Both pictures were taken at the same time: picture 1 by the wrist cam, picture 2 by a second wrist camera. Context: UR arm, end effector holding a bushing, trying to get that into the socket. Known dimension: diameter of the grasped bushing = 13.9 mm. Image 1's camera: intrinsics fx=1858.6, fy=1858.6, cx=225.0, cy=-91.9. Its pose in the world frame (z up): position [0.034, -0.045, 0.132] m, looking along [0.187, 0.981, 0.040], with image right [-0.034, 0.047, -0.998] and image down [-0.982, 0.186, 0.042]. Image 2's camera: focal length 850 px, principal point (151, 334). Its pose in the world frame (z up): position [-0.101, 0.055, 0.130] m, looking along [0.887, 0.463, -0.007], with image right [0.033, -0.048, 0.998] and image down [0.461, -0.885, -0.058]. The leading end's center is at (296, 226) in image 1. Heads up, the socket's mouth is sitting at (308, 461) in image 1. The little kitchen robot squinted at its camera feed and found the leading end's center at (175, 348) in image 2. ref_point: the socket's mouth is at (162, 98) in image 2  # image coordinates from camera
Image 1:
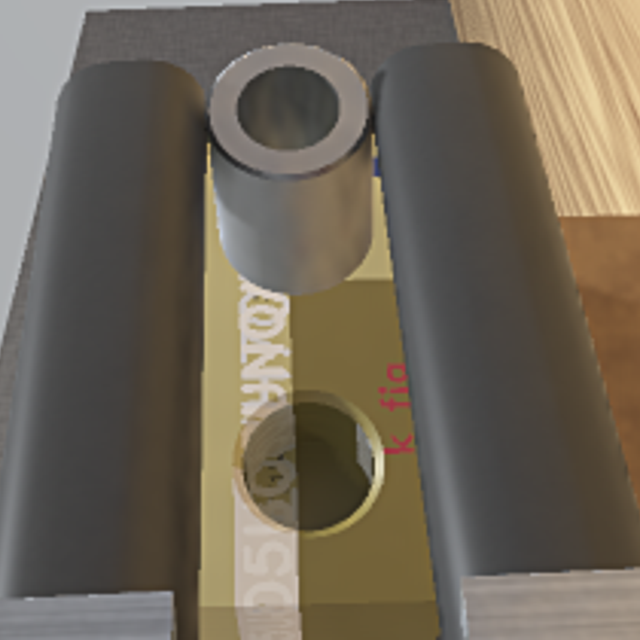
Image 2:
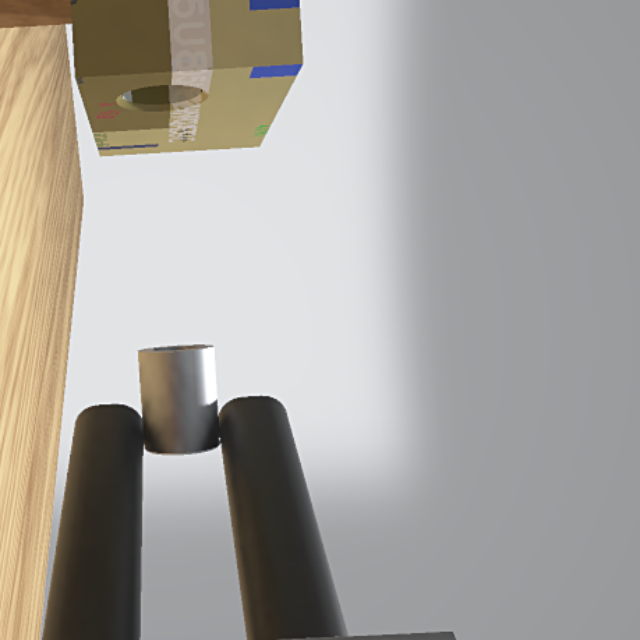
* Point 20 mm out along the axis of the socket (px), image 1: (303, 384)
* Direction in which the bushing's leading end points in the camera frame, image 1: [0.06, 0.67, 0.74]
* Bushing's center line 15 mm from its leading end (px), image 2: (181, 430)
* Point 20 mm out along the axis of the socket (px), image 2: (168, 212)
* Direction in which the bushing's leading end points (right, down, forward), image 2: [-0.07, -1.00, -0.06]
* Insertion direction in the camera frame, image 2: [-0.06, -1.00, 0.01]
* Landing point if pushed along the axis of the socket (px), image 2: (161, 105)
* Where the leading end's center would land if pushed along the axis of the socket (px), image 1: (307, 421)

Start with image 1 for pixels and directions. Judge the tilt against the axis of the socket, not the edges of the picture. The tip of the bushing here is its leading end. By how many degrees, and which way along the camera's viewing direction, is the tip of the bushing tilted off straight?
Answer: 4° toward the camera

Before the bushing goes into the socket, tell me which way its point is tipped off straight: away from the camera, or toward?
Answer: Toward

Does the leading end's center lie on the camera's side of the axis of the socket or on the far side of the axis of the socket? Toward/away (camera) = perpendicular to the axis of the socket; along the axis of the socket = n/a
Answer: Far side

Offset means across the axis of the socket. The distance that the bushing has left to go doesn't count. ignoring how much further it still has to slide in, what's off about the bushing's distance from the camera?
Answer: it's too far
